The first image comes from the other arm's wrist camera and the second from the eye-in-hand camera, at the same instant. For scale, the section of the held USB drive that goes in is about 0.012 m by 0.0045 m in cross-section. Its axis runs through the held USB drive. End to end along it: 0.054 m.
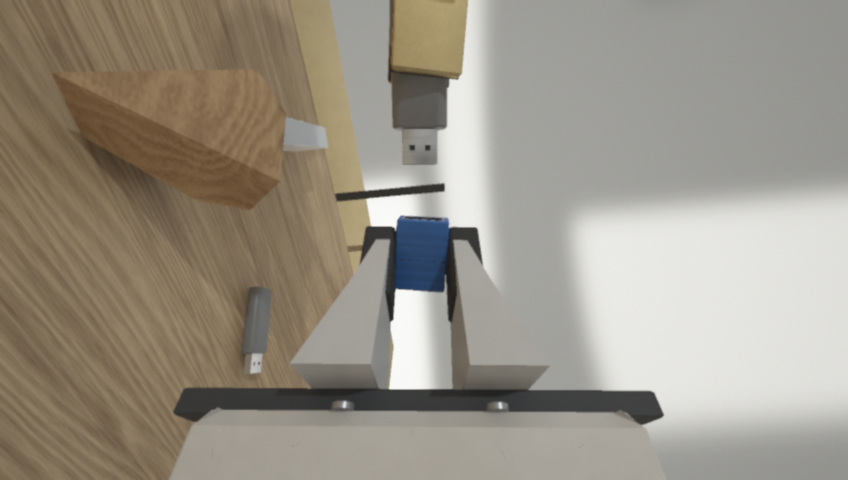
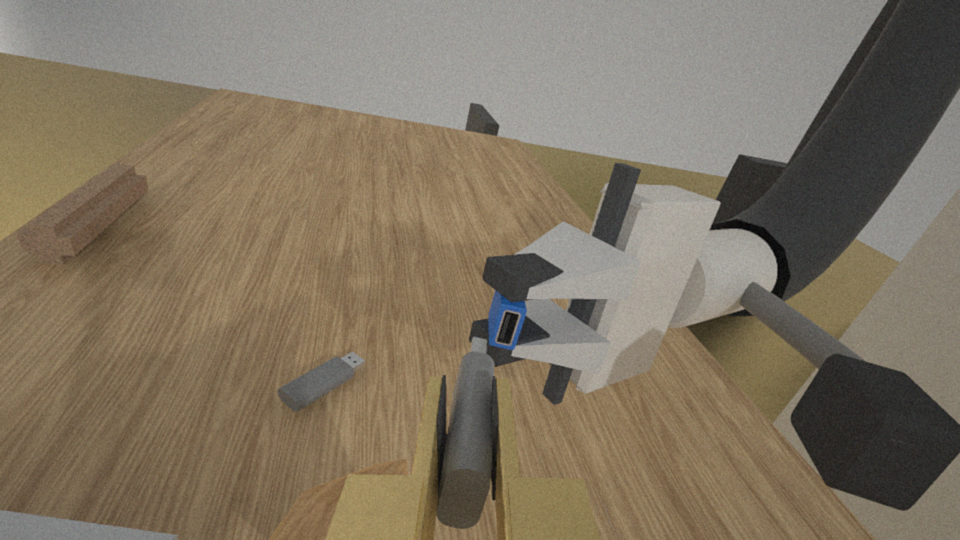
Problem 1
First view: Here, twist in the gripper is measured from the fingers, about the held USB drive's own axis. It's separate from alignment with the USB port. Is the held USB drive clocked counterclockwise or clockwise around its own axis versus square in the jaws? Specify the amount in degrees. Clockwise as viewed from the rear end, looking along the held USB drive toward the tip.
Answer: clockwise, 12 deg
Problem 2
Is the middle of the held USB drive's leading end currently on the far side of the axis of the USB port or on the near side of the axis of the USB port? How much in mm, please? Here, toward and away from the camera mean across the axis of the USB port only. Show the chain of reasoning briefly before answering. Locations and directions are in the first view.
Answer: The first view: tip at [420, 165], USB port at [423, 218]
The second view: tip at [475, 353], USB port at [507, 328]
Let g be the gap along the axis, d the offset away from the first view's camera, and s the offset to the right in the first view
s ≈ -2.0 mm
In the first view it looks 18.6 mm out along the axis: 0.99 g + 0.17 d = 18.6
In the second view it looks -10.8 mm across the axis (right is positive): -0.95 d + 0.31 s = -10.8
Solving: g = 16.9 mm, d = 10.7 mm
So: far side, 10.7 mm
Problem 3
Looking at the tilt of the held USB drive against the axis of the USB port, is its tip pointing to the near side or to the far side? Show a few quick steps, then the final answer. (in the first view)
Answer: If it were straight, the held USB drive would be seen about 90° from end-on
It's seen about 91° from end-on
Its rear end leans 91 - 90 = 1° to the far side, so its tip points to the near side
So: near side
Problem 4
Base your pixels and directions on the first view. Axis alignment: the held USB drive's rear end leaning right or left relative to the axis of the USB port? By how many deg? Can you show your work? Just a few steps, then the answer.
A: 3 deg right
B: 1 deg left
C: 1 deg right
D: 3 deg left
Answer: Tip at [420, 165]
20 mm back along its center line: [419, 104]
If it were straight, that would be at [423, 103]
The difference has a component of 3.5 px left
At about 2.97 px/mm, that's 3.5 / 2.97 = 1.2 mm
Its rear end leans asin(1.2 / 20) = 3° that way, so its tip points right
So: D
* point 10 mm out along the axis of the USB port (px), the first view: [425, 187]
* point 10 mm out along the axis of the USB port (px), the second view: [509, 342]
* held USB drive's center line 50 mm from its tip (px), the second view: [463, 485]
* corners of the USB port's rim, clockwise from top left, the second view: [505, 311], [519, 314], [509, 344], [496, 341]
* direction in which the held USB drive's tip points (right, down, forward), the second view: [0.06, -0.43, 0.90]
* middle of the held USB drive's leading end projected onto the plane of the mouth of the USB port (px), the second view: [476, 327]
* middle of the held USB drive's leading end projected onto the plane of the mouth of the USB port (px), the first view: [418, 213]
